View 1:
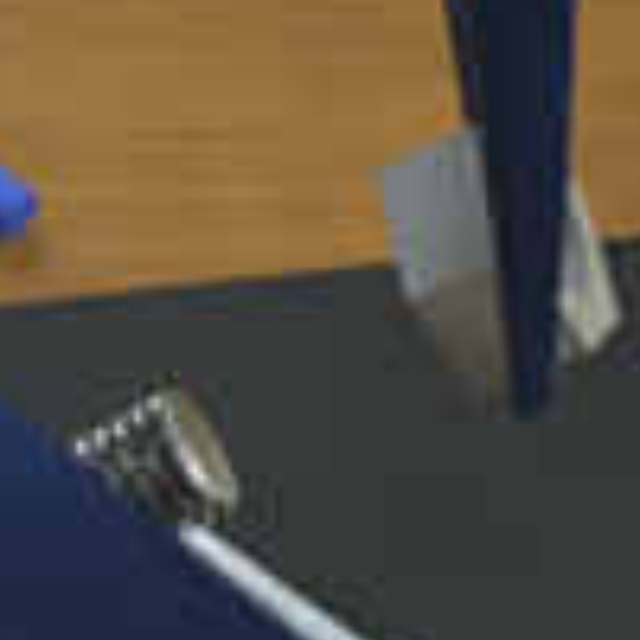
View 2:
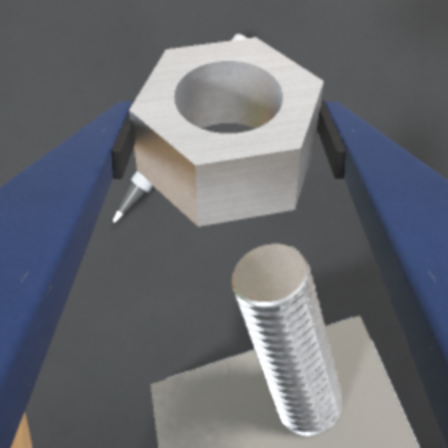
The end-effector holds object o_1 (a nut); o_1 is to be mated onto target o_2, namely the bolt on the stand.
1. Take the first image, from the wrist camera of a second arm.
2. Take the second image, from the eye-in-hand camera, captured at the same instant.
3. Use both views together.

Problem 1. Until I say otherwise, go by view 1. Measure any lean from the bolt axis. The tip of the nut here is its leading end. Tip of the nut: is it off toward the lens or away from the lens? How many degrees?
Away from the lens, 14°
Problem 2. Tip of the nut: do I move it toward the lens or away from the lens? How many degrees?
Toward the lens, 14°
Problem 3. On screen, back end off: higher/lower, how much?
Lower, 6°
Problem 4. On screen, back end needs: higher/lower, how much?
Higher, 6°
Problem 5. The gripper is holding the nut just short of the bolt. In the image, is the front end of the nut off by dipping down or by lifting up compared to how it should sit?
up
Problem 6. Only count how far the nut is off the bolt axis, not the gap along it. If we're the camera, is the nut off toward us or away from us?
toward us
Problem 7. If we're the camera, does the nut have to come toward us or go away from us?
away from us
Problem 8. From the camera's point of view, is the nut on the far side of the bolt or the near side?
The near side
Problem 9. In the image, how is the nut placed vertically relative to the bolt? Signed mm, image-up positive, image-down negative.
+3.8 mm
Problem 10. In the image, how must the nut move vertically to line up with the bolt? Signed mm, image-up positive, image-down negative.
-3.8 mm
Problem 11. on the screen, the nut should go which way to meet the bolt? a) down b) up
a
